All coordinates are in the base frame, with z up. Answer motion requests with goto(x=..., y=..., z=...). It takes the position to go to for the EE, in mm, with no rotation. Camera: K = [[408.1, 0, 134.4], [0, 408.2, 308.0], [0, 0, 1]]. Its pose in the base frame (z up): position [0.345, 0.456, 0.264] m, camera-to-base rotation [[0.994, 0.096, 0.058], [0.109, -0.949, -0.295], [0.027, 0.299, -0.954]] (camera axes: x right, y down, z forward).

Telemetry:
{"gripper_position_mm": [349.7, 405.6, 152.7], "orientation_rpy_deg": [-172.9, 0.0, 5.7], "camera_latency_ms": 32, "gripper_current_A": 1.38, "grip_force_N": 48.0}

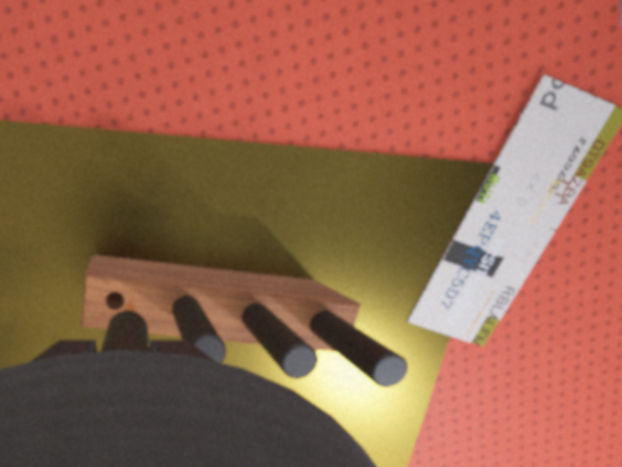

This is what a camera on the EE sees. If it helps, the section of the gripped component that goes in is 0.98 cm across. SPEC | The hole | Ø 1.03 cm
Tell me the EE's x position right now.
349.7
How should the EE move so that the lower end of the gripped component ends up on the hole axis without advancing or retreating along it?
goto(x=341.8, y=402.5, z=152.7)
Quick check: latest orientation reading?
[-172.9, 0.0, 5.7]
